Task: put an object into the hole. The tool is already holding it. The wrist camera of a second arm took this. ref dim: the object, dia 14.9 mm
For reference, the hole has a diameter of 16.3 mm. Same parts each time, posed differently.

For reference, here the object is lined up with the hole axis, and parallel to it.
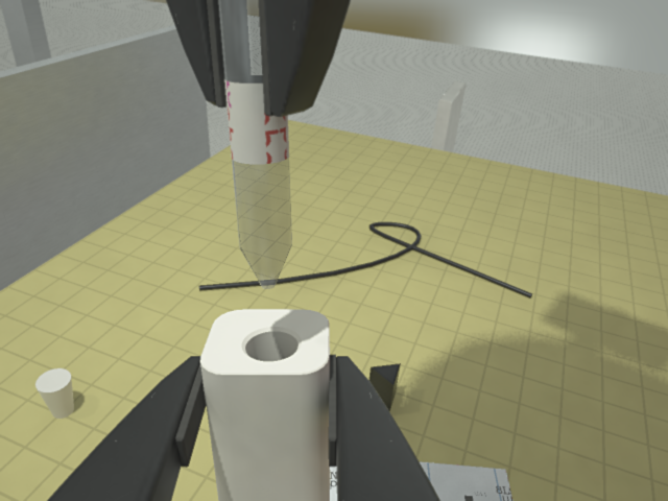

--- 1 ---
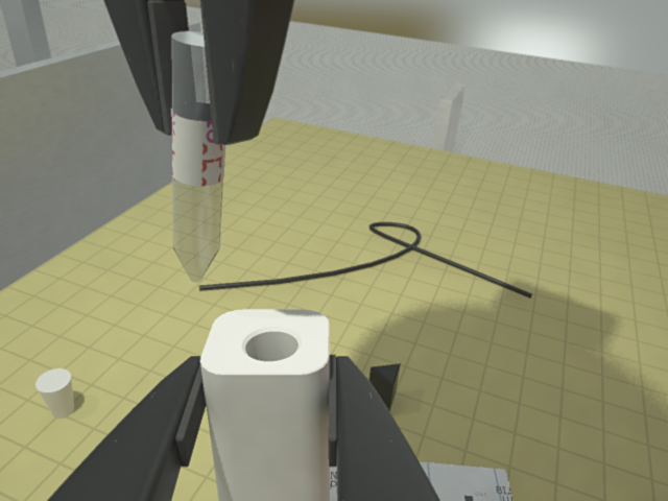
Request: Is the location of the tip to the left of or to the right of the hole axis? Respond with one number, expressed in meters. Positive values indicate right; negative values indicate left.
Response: -0.022
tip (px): (195, 278)
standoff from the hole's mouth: 0.011 m

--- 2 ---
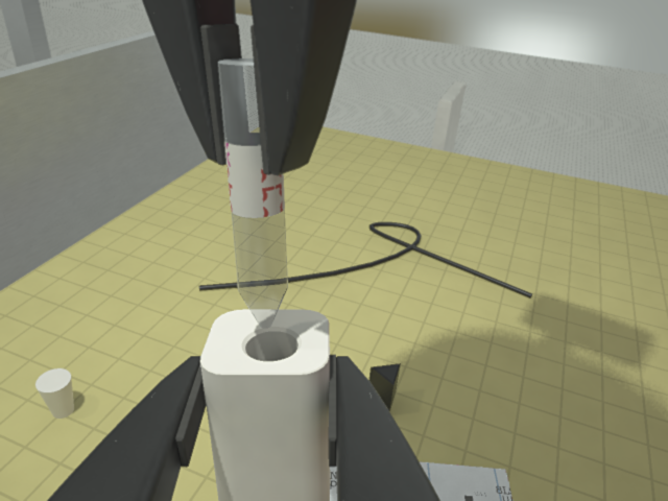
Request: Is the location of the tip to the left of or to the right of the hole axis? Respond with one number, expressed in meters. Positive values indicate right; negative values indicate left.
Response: -0.002
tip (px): (265, 325)
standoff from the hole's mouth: 0.004 m

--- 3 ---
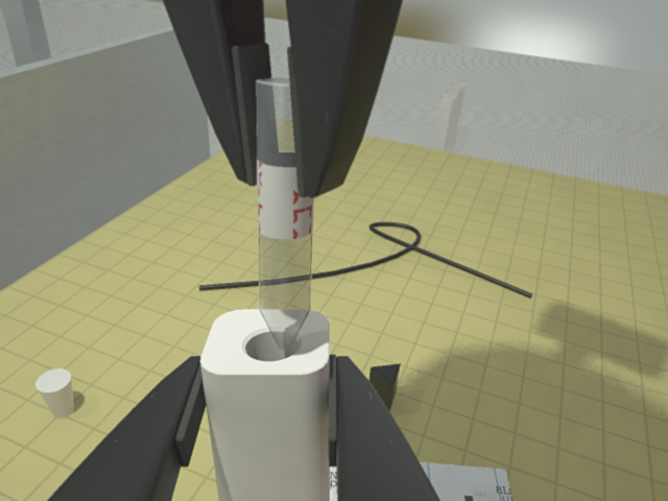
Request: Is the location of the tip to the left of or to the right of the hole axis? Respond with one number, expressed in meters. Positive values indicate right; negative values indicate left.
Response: 0.004
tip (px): (284, 346)
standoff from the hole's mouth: 0.000 m

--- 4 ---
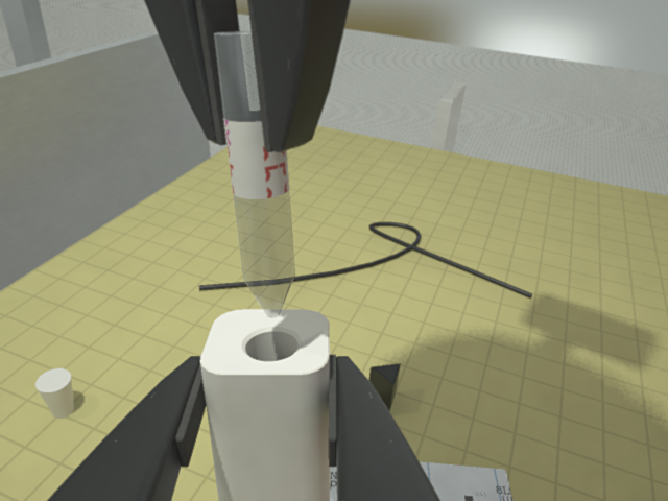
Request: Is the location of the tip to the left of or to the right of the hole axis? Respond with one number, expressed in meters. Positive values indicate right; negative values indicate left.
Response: 0.001
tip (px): (273, 314)
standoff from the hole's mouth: 0.011 m

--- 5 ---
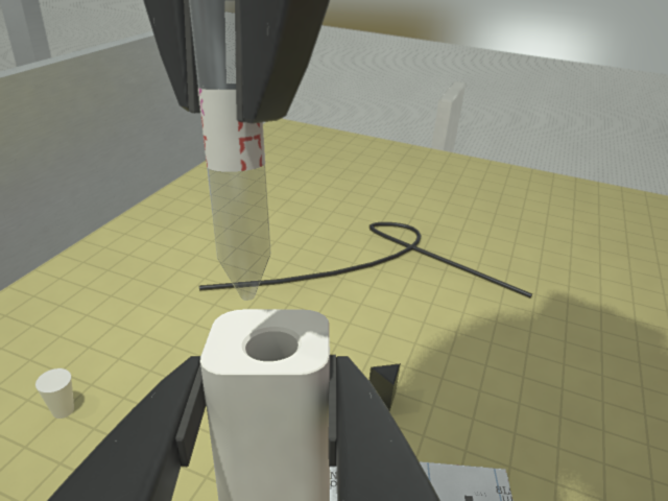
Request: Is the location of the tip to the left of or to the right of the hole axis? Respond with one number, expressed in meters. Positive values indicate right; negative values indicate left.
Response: -0.006
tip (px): (247, 297)
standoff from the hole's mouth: 0.019 m

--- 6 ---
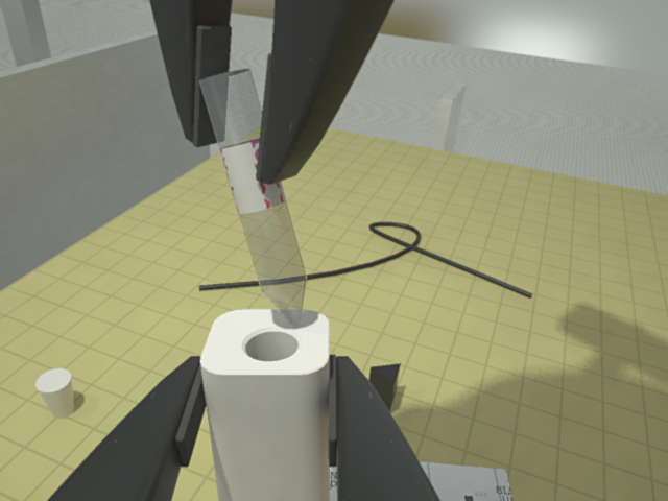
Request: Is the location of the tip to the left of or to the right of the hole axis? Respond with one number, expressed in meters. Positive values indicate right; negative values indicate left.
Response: 0.007
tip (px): (294, 321)
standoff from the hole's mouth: 0.002 m

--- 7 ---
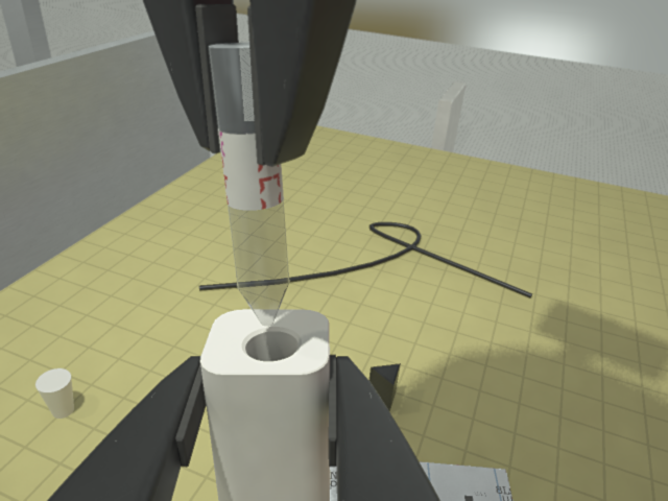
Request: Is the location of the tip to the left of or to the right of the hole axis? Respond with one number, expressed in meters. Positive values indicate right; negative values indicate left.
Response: -0.001
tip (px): (267, 322)
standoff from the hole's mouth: 0.009 m
